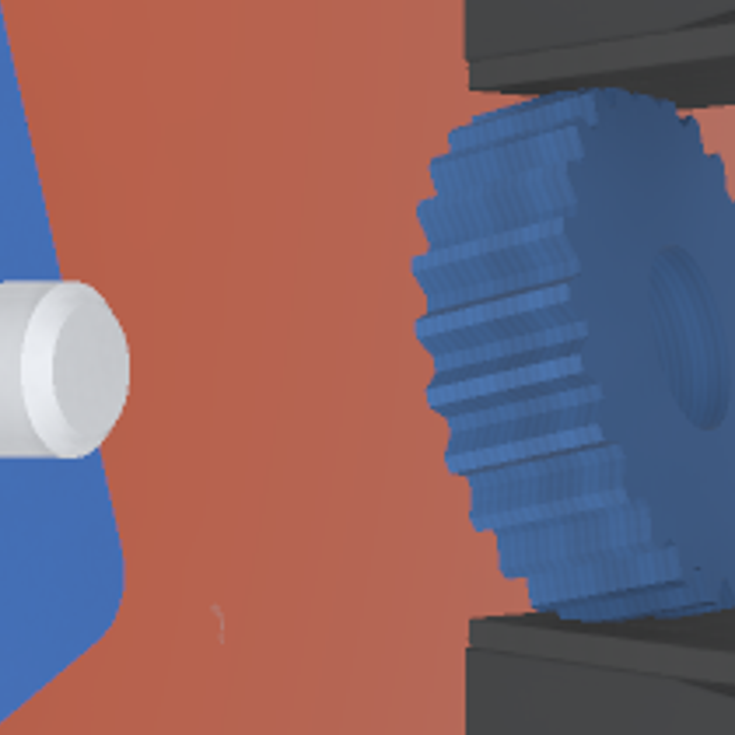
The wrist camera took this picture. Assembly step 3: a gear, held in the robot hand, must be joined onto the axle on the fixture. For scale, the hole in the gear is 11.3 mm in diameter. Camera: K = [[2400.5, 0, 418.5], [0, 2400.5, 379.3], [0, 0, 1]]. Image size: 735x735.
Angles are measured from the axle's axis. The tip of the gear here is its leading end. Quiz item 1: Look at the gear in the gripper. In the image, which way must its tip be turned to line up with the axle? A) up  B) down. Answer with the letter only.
A

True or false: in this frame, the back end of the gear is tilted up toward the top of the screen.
True

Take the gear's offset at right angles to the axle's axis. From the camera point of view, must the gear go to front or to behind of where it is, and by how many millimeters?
To front, 15.4 mm

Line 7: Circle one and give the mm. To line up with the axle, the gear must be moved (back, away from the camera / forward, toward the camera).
Forward, toward the camera, 15.4 mm

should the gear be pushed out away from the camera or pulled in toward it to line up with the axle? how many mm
pulled in toward the camera, 15.4 mm

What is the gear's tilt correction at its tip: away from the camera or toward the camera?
The tip needs 2° toward the camera.
